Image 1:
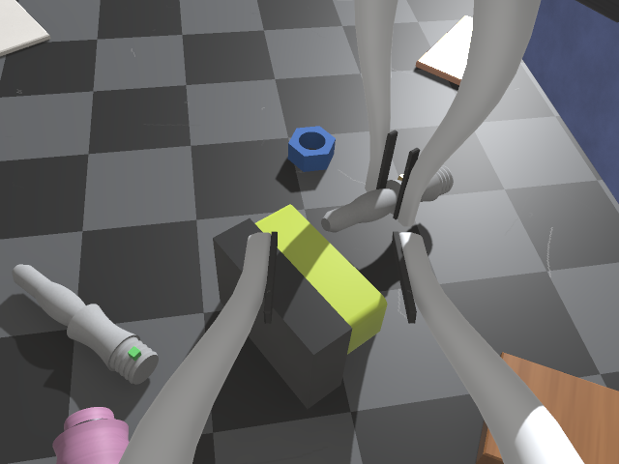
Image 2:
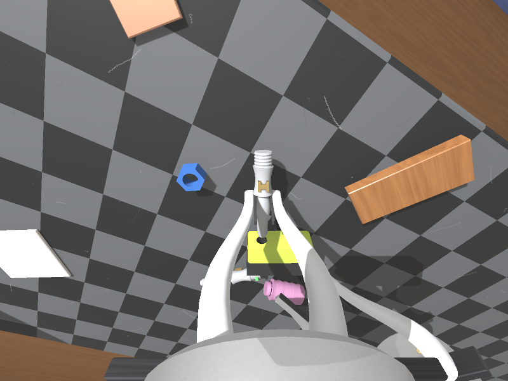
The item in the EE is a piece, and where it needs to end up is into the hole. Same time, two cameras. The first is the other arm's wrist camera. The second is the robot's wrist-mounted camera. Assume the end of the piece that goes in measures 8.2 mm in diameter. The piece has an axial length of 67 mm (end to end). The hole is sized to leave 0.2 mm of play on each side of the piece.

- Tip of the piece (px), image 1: (325, 224)
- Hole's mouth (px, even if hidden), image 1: (307, 240)
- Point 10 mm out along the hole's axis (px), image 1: (328, 228)
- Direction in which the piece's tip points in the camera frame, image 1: [-0.75, 0.30, -0.59]
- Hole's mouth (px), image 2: (261, 239)
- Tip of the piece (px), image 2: (262, 236)
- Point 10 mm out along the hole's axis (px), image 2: (261, 231)
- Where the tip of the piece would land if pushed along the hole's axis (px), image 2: (262, 243)
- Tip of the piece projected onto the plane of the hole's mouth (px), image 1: (308, 234)
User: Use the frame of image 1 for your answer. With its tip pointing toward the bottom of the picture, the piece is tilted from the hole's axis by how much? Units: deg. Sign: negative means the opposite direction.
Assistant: -7
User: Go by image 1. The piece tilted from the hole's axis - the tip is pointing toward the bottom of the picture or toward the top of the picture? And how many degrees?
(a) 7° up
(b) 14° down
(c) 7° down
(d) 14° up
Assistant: a
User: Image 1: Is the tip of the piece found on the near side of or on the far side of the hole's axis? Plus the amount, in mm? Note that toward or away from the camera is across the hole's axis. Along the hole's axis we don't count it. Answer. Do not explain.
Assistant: Near side, 3.2 mm
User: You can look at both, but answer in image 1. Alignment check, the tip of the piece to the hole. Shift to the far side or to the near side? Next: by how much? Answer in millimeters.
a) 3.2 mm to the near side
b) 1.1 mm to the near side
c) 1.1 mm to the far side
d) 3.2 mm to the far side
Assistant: d
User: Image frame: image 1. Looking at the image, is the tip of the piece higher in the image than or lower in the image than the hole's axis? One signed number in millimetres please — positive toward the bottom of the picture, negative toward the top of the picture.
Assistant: -1.7
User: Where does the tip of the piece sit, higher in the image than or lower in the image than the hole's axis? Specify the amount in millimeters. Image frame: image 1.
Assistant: Higher, 1.7 mm
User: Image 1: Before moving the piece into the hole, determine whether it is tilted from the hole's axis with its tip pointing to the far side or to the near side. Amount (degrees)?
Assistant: Near side, 11°
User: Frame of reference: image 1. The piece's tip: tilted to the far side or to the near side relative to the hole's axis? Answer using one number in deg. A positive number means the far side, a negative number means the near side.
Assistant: -11
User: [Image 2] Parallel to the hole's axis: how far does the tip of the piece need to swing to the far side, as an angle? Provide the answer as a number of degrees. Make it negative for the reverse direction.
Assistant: 13
